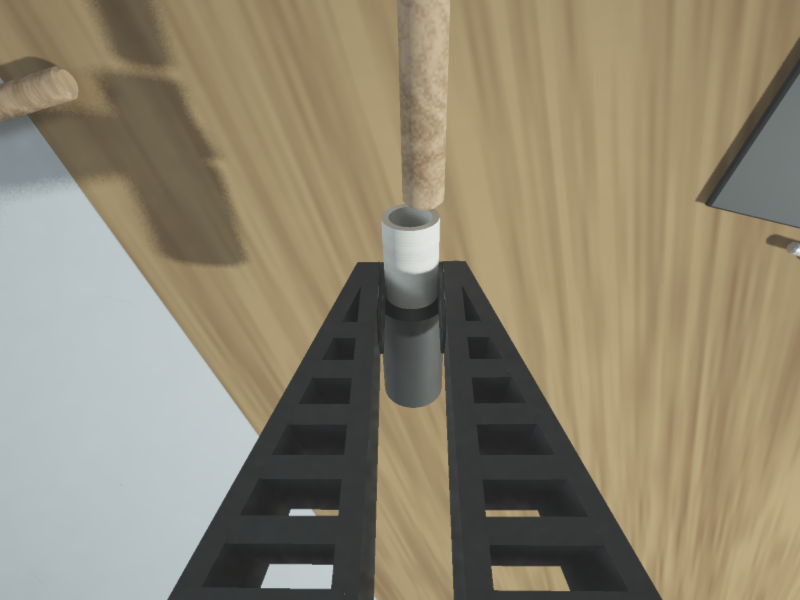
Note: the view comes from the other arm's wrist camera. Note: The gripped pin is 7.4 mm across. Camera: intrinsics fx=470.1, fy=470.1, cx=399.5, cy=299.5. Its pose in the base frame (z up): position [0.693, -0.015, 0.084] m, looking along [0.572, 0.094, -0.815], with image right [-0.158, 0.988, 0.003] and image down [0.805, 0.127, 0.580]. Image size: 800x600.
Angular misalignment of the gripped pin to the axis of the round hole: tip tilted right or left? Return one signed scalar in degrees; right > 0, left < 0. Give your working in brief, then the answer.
Tip at (423, 203)
20 mm back along its center line: (423, 83)
If it were straight, that would be at (423, 83)
The difference has a component of 0.0 px right
At about 6.55 px/mm, that's 0.0 / 6.55 = 0.0 mm
Its rear end leans asin(0.0 / 20) = 0° that way
=> 0
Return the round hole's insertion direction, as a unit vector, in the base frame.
[0.98, 0.19, -0.03]
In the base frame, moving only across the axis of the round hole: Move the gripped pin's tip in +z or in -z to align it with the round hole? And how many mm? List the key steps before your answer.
Move right ≈ -2.3 mm, along [-0.18, 0.98, 0.03]
Move away from the camera ≈ -0.2 mm, along [-0.04, 0.02, -1.00]
z: -2.3 × 0.03 + -0.2 × -1.0 = 0.1 mm
=> +z, 0.1 mm
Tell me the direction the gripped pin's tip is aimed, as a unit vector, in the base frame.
[0.98, 0.19, -0.03]
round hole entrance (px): (410, 216)
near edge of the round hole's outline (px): (410, 227)
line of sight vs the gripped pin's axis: 64°
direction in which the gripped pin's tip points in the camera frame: [0.03, 0.79, 0.61]
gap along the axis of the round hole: 2.5 mm
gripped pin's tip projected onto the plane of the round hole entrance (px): (423, 215)
